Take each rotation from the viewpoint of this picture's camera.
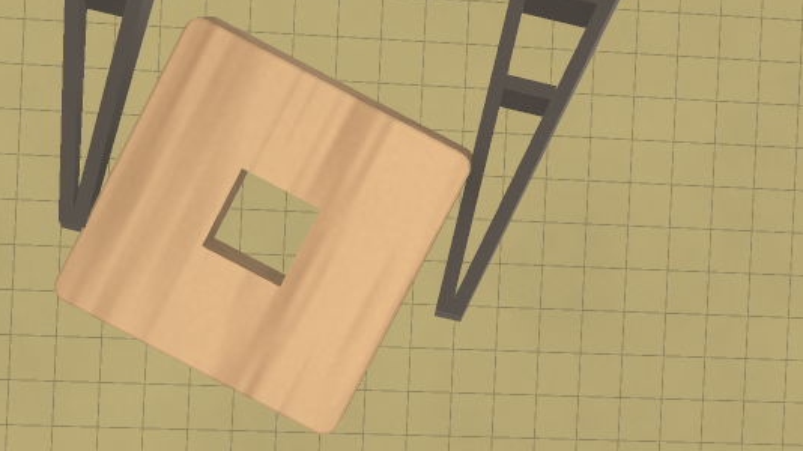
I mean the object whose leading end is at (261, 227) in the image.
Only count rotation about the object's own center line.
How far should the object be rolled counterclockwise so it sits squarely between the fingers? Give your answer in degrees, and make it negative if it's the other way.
+14
